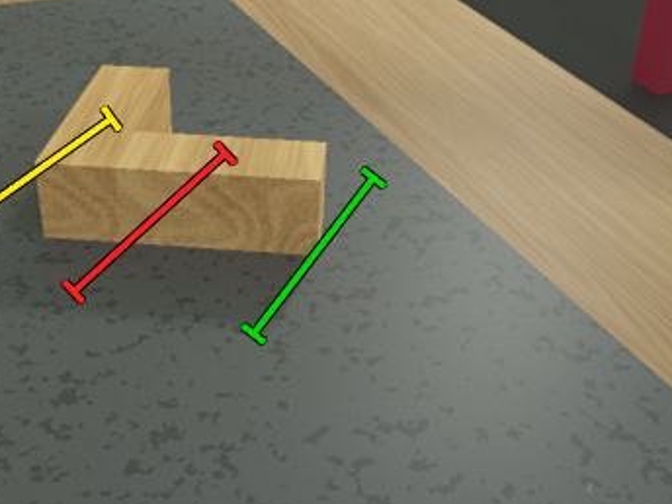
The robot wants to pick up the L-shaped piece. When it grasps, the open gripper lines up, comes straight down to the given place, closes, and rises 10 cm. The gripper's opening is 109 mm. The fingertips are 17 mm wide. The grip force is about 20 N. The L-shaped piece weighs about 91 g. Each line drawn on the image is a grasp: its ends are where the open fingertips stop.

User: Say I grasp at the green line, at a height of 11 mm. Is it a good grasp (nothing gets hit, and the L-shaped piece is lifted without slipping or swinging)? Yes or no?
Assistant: No
